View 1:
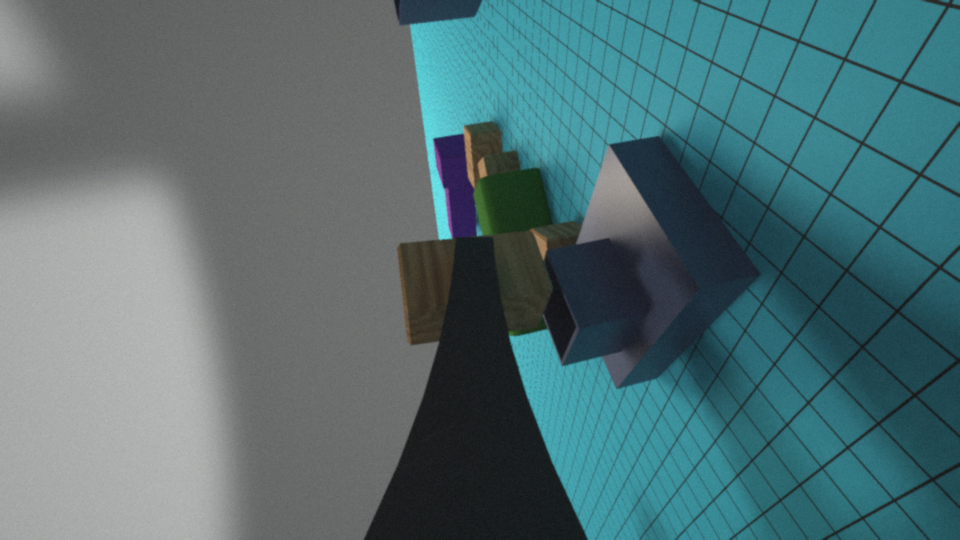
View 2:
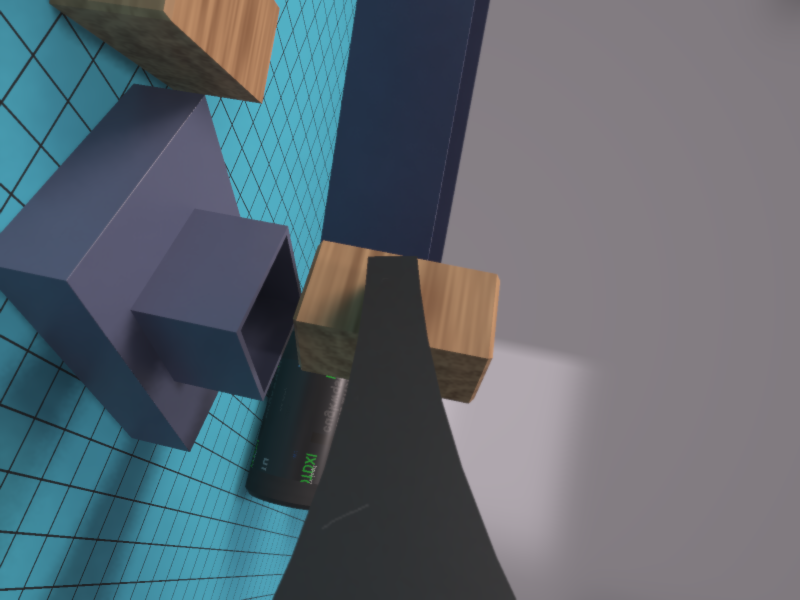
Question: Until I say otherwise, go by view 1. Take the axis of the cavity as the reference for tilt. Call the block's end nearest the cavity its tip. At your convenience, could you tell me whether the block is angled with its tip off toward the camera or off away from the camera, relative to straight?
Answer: Away
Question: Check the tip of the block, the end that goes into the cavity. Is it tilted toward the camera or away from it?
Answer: Away from it
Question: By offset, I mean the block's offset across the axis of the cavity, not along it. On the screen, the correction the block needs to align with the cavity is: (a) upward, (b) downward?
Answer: (b) downward
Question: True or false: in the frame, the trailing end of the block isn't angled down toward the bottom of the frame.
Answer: True
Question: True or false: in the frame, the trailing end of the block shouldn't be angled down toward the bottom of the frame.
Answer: False
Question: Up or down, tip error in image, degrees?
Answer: Down 5.0°
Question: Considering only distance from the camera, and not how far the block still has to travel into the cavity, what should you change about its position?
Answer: Move it farther from the camera
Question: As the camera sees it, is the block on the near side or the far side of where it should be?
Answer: the near side
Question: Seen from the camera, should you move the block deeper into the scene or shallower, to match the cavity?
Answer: Deeper
